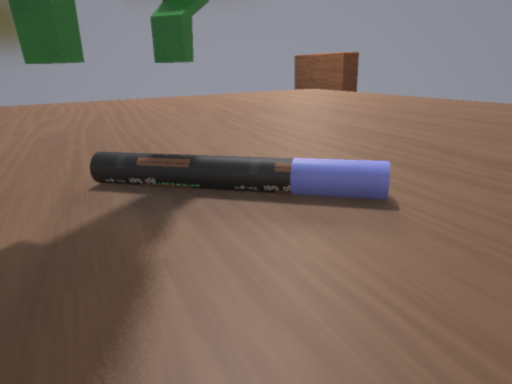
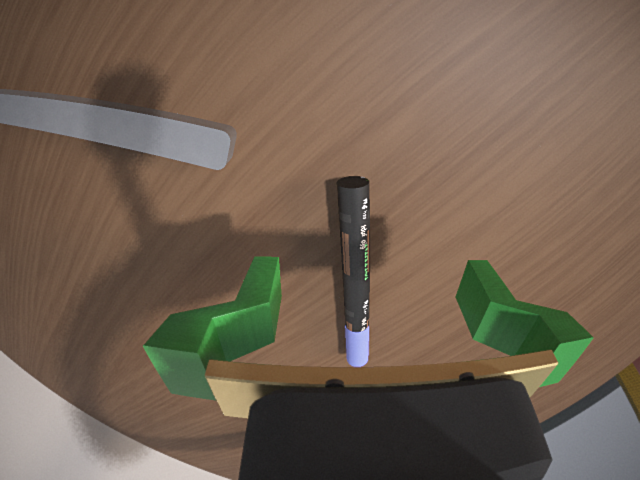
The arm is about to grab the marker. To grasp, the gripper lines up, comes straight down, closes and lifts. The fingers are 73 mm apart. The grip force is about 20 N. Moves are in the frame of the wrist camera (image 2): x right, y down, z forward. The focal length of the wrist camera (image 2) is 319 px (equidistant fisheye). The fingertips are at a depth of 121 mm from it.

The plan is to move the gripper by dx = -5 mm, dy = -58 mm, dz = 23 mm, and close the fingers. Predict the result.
The fingers miss it, and close on air.

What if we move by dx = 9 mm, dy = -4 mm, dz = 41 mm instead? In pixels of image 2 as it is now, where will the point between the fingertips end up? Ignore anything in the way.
(378, 262)

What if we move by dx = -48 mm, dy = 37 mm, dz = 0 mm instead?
(254, 368)

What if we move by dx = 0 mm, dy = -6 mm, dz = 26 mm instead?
(365, 259)

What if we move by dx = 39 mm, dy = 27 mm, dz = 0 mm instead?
(463, 339)

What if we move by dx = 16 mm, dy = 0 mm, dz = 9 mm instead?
(407, 276)

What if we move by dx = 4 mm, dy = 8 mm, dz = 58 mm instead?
(364, 281)

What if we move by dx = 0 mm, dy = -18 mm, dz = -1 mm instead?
(375, 231)

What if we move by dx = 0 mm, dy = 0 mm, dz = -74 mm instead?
(451, 334)
